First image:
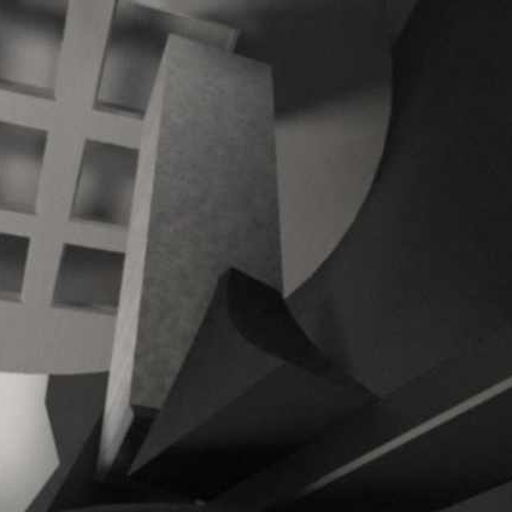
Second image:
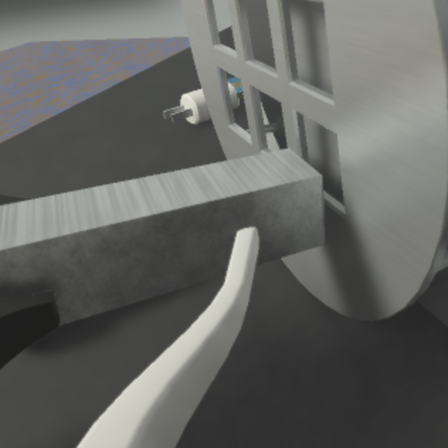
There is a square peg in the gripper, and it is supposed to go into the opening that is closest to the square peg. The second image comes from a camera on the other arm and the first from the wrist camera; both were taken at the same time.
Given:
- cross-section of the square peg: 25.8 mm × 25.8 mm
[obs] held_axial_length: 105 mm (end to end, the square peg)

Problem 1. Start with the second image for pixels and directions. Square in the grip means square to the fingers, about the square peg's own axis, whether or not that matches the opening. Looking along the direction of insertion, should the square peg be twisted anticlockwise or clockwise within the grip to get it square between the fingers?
clockwise
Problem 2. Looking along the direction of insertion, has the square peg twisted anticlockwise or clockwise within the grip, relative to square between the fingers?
anticlockwise
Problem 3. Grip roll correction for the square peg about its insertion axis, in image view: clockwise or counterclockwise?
clockwise
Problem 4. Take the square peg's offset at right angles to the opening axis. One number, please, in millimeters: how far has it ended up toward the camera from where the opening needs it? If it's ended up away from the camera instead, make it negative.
-6 mm
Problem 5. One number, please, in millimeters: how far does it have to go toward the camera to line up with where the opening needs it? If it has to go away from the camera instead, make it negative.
+6 mm
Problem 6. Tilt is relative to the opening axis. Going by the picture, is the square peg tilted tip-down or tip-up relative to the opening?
tip-down
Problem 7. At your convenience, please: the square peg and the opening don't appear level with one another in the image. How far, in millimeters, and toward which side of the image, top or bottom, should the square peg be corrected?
Toward the top, 9 mm
